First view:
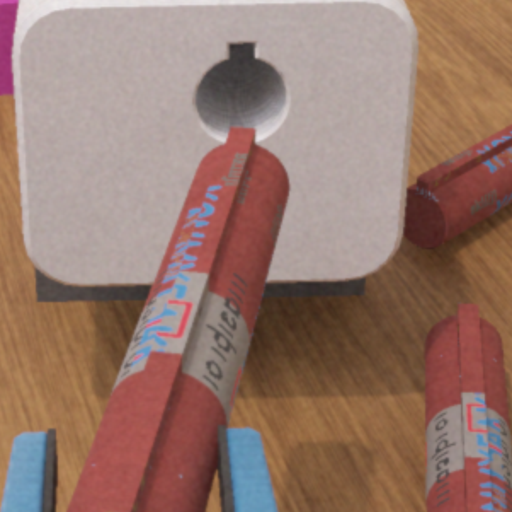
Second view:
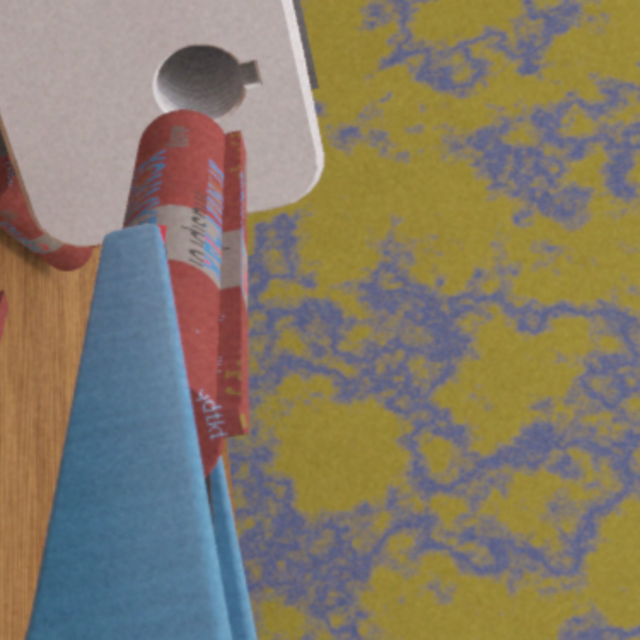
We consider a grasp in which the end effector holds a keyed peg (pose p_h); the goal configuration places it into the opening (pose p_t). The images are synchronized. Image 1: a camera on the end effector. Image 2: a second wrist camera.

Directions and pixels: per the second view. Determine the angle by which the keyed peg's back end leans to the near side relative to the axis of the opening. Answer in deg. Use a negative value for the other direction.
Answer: +13
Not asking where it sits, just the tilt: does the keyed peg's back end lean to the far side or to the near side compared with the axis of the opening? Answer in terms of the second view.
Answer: near side
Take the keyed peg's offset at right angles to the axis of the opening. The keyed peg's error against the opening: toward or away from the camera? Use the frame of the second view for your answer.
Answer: Toward
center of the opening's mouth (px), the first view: (241, 100)
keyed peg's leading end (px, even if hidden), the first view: (242, 183)
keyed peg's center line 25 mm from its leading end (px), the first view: (215, 268)
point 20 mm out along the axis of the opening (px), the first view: (250, 155)
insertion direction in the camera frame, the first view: [-0.01, -0.51, 0.86]
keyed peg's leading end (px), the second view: (183, 152)
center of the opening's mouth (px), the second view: (200, 85)
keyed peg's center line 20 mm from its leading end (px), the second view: (179, 197)
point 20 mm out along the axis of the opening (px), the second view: (204, 146)
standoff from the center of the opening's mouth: 23.0 mm
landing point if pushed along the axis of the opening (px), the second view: (180, 82)
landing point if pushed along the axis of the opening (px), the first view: (232, 118)
